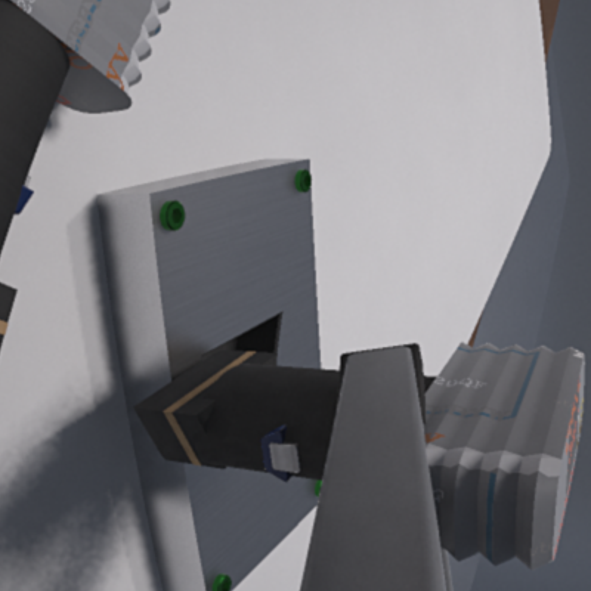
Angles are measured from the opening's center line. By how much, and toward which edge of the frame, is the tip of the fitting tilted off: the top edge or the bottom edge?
4° toward the bottom edge
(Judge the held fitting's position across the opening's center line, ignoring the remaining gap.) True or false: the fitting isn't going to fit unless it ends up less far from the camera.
False
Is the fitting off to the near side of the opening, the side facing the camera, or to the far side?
near
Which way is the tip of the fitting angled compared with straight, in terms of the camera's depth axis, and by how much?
Toward the camera, 3°
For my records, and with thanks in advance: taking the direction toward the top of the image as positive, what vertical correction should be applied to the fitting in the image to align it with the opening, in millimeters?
+12.7 mm
